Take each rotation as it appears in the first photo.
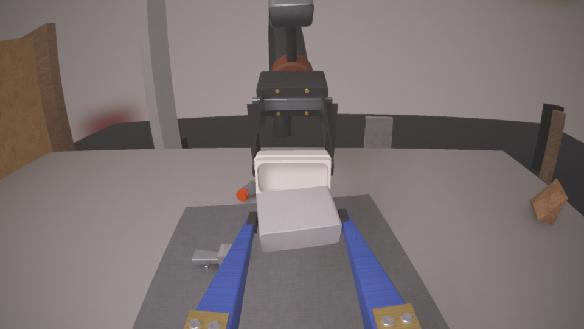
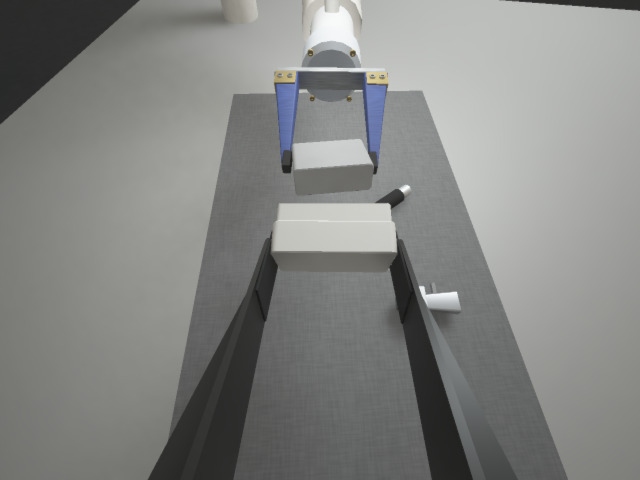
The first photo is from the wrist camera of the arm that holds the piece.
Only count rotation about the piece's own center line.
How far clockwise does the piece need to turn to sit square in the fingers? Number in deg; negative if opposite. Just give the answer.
-2
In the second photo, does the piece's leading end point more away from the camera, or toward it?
toward
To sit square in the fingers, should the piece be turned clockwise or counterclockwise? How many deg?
counterclockwise, 2°
